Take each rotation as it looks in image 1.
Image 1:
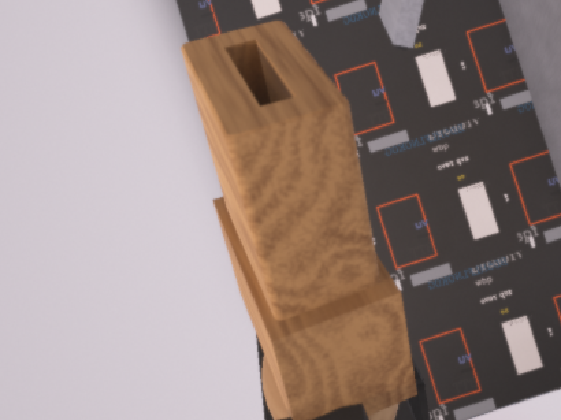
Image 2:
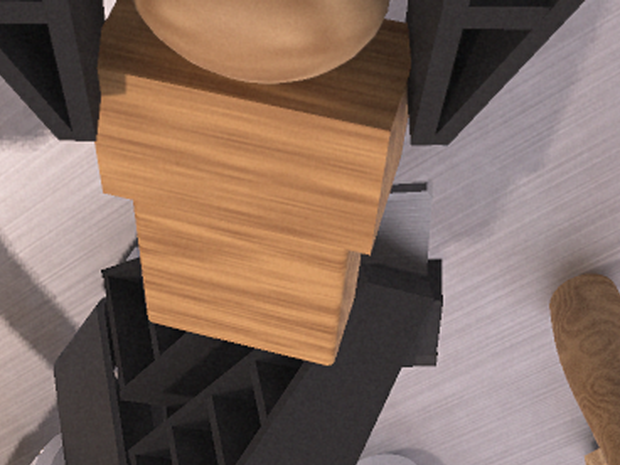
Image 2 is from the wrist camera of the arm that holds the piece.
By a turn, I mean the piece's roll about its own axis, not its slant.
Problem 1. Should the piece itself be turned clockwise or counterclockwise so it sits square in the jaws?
Clockwise

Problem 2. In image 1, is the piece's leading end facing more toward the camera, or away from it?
Toward
